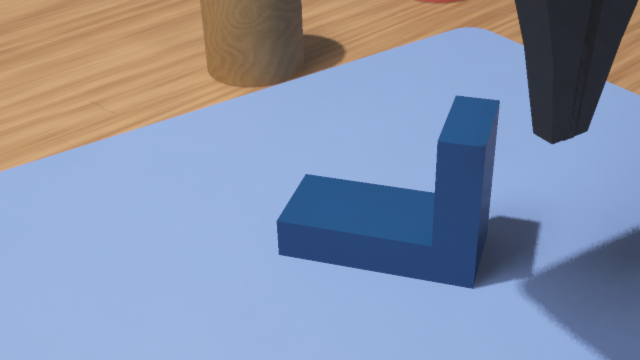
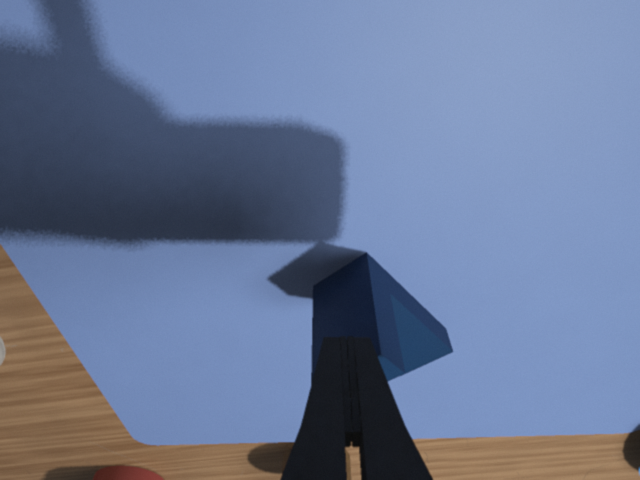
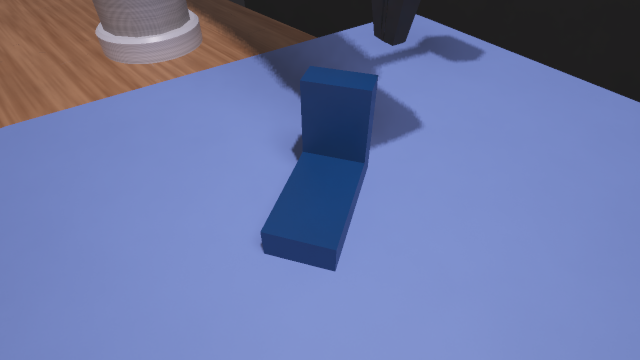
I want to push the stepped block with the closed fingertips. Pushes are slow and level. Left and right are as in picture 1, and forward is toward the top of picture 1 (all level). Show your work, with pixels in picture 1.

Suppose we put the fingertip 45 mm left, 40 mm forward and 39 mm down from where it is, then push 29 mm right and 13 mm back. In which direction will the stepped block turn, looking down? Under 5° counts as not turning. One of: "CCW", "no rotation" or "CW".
Center of mass: (412, 208)
Path: (403, 176) to (486, 193)
Looking along the push, its line passes 6 mm left of the center of mass.
Pushing on the left turns it clockwise.
Answer: CW
